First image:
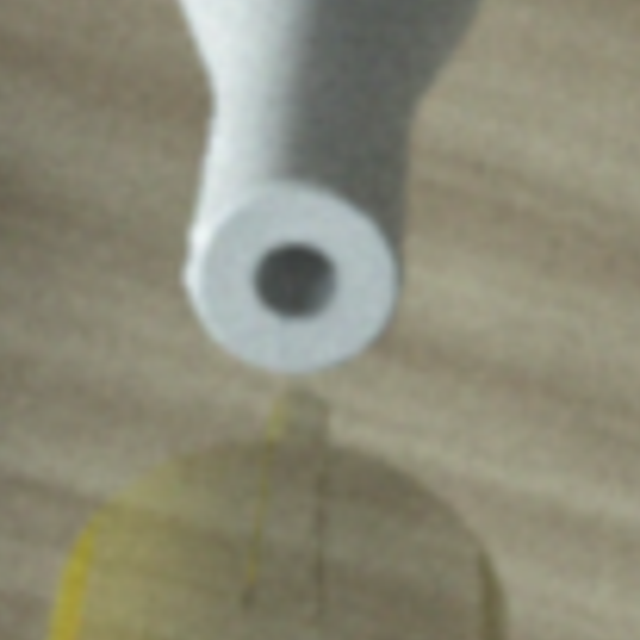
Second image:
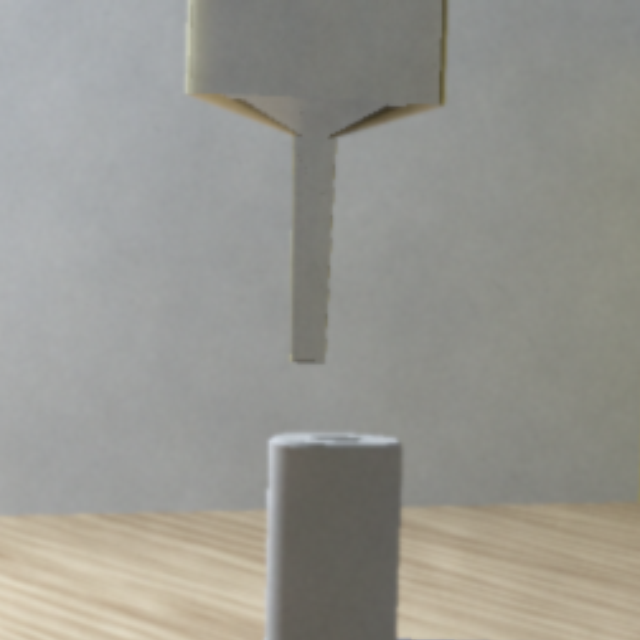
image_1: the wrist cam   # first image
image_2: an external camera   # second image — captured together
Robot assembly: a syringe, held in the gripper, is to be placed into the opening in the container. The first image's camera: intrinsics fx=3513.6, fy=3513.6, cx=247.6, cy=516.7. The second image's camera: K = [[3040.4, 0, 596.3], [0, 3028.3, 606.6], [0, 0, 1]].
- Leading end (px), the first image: (300, 412)
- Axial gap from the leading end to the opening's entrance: 6.7 mm
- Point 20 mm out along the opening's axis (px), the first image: (275, 466)
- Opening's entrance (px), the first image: (296, 281)

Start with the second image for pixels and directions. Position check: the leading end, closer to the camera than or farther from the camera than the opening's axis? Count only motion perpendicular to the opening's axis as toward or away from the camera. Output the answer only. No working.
Closer
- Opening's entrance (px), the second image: (336, 438)
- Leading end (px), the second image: (307, 361)
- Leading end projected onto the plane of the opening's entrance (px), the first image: (306, 352)
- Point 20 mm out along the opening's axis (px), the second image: (343, 204)
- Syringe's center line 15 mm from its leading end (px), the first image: (287, 561)
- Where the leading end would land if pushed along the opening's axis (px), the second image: (305, 440)
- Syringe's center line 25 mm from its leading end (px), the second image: (316, 62)
